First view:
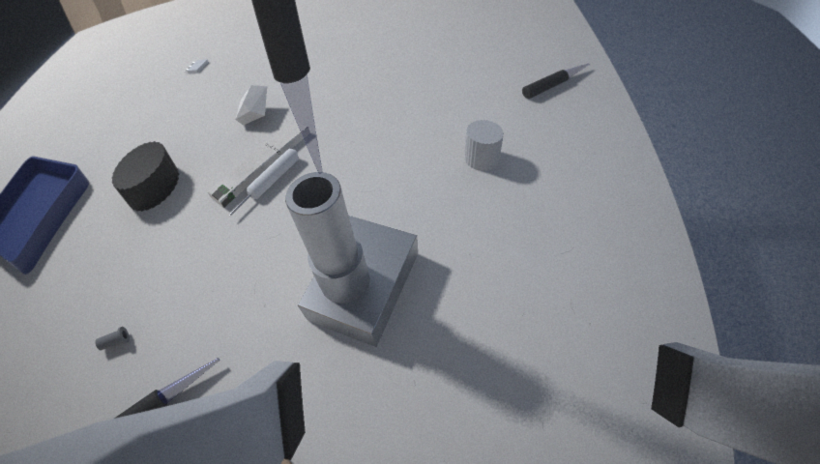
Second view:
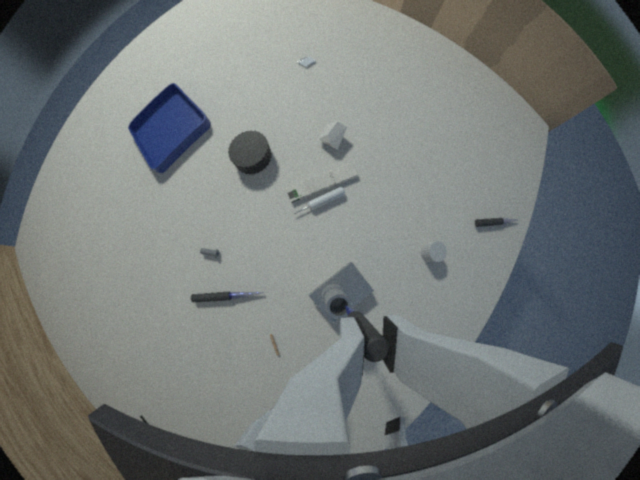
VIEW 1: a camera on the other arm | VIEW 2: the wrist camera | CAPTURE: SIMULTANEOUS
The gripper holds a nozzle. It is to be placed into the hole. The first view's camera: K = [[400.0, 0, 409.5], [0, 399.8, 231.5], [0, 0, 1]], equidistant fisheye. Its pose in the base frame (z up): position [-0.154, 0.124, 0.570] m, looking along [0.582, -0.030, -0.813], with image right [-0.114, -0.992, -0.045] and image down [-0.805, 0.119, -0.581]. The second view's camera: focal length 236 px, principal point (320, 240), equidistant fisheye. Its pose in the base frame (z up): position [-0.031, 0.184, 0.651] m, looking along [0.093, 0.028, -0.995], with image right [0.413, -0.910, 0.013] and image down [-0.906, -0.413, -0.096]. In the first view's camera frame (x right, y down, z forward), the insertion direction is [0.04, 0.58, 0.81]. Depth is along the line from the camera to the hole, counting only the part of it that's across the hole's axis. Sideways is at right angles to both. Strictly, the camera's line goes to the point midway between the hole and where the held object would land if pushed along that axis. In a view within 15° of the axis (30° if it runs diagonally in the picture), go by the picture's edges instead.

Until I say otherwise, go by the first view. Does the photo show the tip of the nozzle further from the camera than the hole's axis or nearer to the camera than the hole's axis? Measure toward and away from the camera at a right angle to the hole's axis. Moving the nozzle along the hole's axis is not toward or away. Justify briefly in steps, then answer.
Tip at (320, 172), hole at (312, 192)
Gap along the axis ≈ 6.3 mm
Pushed straight in, it lands at (324, 184)
Its miss has a component of 3.8 px further from the camera
Scale that way ≈ 1.96 px/mm
Offset = 3.8 / 1.96 = 1.9 mm
=> further
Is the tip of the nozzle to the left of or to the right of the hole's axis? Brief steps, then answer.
Tip at (320, 172), hole at (312, 192)
Gap along the axis ≈ 6.3 mm
Pushed straight in, it lands at (324, 184)
Its miss has a component of 13.6 px to the right
Scale that way ≈ 2.75 px/mm
Offset = 13.6 / 2.75 = 4.9 mm
=> right
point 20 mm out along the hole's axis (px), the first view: (298, 151)
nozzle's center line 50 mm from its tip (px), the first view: (285, 47)
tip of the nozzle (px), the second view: (346, 306)
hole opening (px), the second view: (339, 306)
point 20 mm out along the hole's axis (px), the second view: (341, 312)
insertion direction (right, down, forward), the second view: [-0.01, 0.10, 1.00]
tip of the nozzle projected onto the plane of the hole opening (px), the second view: (345, 305)
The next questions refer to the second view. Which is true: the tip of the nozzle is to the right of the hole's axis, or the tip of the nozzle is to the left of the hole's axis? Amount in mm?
right, 5.2 mm
